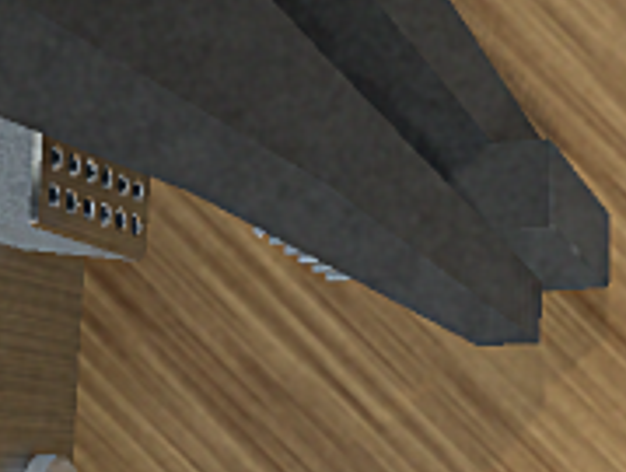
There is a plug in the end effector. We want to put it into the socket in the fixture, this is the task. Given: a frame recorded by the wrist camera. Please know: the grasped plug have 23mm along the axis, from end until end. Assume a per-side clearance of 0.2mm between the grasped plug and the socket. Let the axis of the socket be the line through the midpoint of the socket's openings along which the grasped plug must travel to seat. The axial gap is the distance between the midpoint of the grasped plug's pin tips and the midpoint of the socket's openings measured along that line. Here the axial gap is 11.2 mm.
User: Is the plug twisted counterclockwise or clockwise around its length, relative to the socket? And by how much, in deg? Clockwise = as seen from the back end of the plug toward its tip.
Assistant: 8° clockwise

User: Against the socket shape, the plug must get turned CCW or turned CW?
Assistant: CCW

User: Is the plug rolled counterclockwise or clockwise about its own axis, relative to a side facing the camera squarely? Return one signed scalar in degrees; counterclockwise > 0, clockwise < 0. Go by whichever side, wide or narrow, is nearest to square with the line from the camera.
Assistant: -18

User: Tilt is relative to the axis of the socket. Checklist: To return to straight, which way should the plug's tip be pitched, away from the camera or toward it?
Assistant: The tip should be pitched 5° toward the camera.

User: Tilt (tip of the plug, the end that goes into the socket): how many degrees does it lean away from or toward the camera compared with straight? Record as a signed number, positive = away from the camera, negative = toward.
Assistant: 5°

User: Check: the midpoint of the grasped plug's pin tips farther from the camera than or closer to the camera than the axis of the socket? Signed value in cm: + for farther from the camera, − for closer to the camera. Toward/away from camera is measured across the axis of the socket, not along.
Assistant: 1.0

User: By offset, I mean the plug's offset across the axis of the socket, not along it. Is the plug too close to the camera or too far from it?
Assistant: Too far

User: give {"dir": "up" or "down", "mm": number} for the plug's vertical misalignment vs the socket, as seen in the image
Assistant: {"dir": "down", "mm": 2}

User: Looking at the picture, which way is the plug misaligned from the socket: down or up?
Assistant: Down

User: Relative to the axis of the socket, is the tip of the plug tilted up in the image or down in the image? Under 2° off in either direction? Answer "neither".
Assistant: down

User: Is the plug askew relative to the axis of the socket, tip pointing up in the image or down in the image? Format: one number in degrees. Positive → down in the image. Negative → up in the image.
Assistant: 8

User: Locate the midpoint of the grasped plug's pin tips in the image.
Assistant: [294, 236]

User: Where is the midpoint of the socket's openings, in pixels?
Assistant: [98, 193]

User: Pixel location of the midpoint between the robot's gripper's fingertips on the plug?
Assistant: [515, 249]

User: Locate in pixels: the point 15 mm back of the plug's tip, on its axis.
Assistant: [478, 224]

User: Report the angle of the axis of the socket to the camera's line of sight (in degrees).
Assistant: 64

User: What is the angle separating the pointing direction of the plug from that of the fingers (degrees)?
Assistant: 90

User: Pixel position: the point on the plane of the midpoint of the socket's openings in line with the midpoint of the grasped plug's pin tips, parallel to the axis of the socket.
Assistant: [157, 222]

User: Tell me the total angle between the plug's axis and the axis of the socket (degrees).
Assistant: 10
